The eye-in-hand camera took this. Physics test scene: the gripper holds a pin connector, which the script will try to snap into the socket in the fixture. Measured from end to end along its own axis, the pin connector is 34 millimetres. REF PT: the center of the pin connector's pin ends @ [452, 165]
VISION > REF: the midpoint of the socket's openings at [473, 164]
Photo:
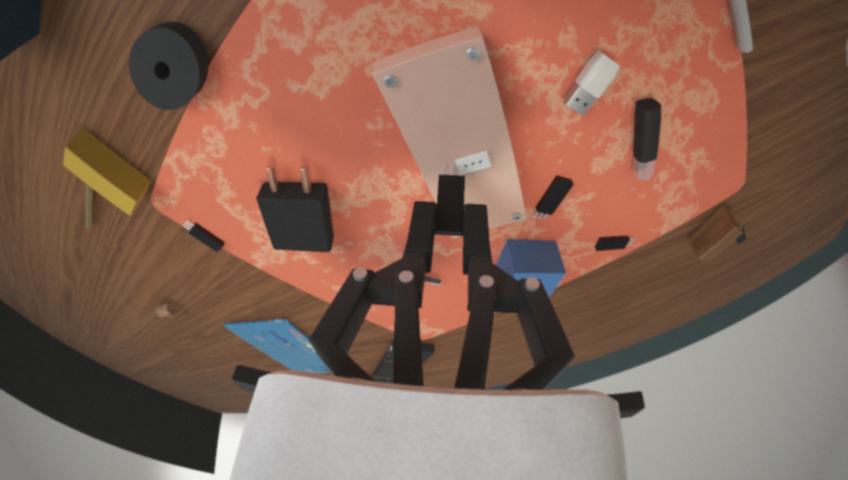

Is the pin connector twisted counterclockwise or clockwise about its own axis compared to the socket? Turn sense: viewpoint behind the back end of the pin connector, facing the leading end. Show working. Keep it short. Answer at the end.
Across its leading end, its midline runs from [443, 165] to [461, 166]
Matched to the socket, that would run from [443, 166] to [461, 164]
So it's rolled about 18° clockwise
Answer: Clockwise

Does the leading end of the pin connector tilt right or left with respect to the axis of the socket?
Right

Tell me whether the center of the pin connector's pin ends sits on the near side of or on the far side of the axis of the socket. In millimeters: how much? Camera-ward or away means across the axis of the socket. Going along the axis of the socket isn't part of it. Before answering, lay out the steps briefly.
Leading end at [452, 165], socket at [473, 164]
Gap along the axis ≈ 3.3 mm
Pushed straight in, it lands at [451, 161]
Its miss has a component of 6.8 px to the near side
Scale that way ≈ 1.7 px/mm
Offset = 6.8 / 1.7 = 4.0 mm
Answer: 4.0 mm to the near side

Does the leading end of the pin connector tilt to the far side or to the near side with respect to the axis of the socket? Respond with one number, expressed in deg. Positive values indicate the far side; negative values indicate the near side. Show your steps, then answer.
If it were straight, the pin connector would be seen about 38° from end-on
It's seen about 54° from end-on
Its back end leans 54 - 38 = 16° to the far side, so its leading end points to the near side
Answer: -16

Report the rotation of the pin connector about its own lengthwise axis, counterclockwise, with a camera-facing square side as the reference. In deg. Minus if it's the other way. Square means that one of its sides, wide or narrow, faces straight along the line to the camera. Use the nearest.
0

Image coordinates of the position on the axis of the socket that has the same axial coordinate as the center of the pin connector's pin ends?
[474, 168]

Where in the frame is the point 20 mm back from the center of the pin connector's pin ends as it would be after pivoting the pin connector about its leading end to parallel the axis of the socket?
[456, 195]

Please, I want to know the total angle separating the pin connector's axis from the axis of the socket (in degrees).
18
